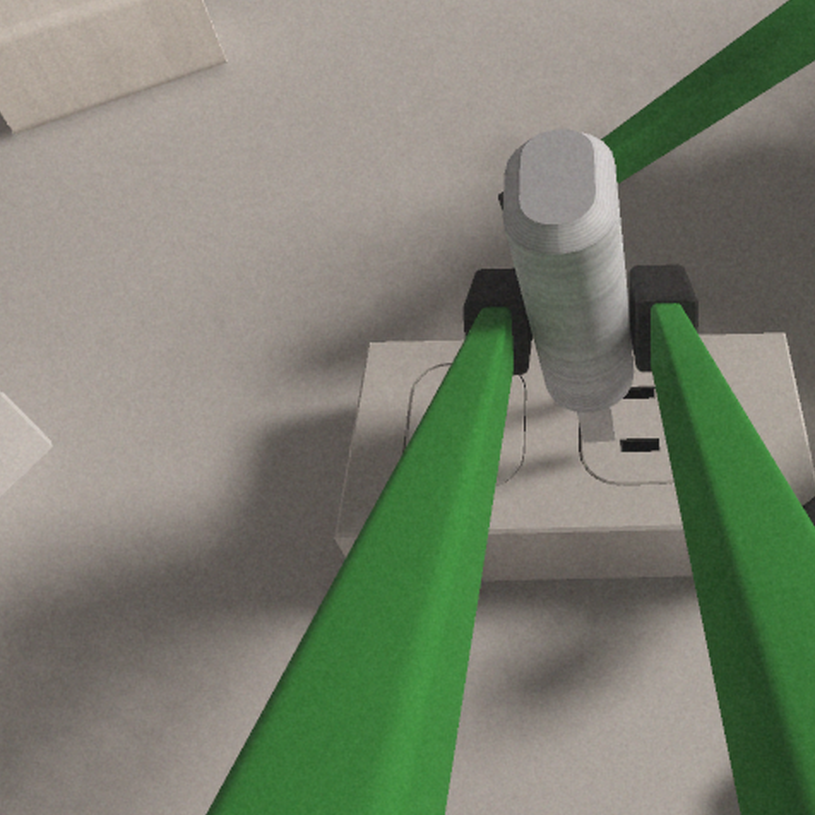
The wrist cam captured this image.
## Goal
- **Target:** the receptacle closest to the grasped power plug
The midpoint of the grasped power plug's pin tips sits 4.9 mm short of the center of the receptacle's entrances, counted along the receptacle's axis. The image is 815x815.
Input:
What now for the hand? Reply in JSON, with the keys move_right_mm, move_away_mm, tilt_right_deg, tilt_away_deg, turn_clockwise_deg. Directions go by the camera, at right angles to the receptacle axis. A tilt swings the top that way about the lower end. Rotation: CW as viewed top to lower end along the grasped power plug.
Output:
{"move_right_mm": 8.1, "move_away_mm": 1.9, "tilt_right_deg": 5, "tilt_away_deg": 3, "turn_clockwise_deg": 0}
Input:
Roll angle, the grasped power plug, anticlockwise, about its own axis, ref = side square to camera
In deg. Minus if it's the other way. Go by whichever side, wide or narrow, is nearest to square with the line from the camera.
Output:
-7
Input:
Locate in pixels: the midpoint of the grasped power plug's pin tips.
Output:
(598, 411)
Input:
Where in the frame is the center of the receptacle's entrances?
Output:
(637, 418)
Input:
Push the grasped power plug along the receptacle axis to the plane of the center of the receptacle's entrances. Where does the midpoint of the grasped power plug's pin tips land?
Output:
(598, 424)
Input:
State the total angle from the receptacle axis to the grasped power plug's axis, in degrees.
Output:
6°
